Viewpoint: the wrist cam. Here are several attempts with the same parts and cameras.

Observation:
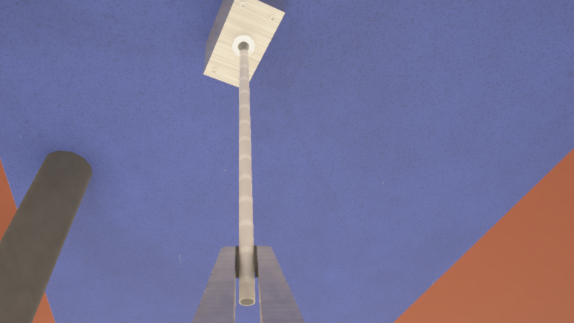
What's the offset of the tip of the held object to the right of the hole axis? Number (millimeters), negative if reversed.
0.0
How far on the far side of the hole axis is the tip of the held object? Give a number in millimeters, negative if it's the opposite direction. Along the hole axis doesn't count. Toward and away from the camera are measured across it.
1.5
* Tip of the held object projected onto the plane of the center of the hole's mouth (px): (243, 49)
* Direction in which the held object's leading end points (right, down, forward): [0.00, -0.75, 0.66]

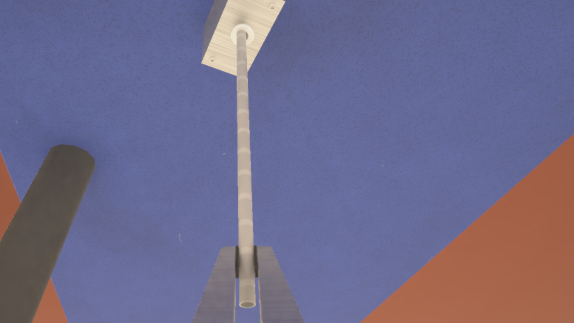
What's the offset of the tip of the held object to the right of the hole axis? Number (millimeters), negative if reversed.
-0.7
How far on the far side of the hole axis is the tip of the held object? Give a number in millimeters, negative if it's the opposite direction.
-3.7
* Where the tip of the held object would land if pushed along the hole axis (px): (241, 30)
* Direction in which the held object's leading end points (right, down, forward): [-0.02, -0.81, 0.59]
